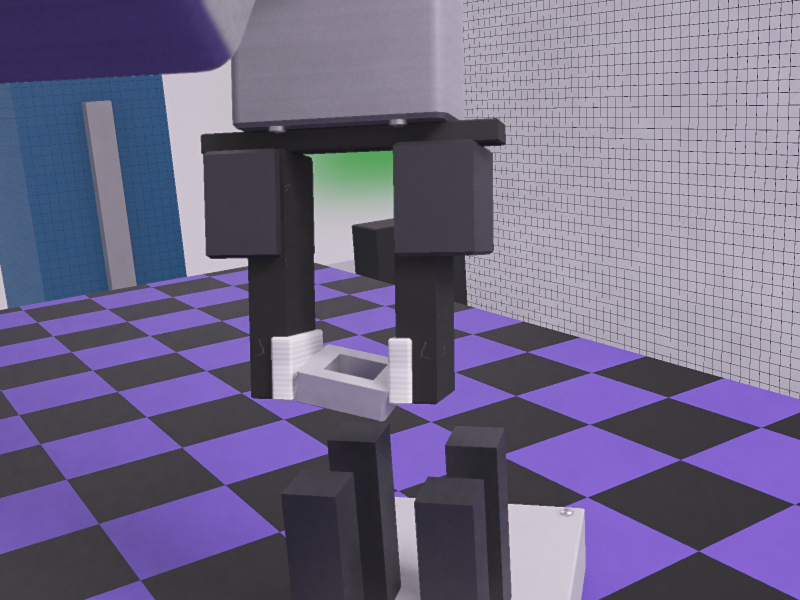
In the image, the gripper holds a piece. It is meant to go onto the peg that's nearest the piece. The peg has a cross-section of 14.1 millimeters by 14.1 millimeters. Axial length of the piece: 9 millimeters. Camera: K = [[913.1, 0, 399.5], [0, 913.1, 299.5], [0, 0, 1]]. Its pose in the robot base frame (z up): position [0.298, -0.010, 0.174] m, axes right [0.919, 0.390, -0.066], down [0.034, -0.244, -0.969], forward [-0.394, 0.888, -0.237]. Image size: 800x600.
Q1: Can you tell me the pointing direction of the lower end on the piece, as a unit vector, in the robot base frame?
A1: [-0.20, -0.04, -0.98]

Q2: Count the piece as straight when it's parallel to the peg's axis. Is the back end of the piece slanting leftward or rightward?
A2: It slants rightward.

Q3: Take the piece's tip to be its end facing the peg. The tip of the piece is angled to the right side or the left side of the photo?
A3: It is angled to the left side.

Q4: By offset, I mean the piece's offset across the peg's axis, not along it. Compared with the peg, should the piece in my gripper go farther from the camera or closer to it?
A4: It should go closer to the camera.

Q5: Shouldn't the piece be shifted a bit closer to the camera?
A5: Yes

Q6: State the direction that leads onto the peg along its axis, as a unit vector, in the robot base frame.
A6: [0.00, 0.00, -1.00]

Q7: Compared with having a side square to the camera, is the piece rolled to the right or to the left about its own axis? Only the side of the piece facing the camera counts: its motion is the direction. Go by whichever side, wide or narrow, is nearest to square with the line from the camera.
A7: left

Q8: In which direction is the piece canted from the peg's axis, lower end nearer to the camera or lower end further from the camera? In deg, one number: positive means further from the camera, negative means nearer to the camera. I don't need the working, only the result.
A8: 3

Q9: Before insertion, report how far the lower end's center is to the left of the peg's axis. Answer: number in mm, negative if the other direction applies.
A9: 0.9

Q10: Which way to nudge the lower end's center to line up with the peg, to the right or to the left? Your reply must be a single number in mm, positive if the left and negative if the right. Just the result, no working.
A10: -0.9

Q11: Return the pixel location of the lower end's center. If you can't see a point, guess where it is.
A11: [352, 395]

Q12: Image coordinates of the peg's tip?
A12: [358, 431]

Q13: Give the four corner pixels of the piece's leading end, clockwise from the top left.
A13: [292, 401], [324, 371], [408, 390], [383, 422]

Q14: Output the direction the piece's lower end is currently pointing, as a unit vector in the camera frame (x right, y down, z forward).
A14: [-0.13, 0.95, 0.28]

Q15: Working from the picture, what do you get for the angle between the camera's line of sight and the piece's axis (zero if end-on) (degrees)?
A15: 68°

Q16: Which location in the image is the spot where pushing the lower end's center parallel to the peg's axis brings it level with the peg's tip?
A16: [355, 430]

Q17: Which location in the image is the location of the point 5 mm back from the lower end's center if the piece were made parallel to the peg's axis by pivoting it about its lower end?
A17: [351, 378]

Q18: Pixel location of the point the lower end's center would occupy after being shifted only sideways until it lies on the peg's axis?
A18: [355, 397]
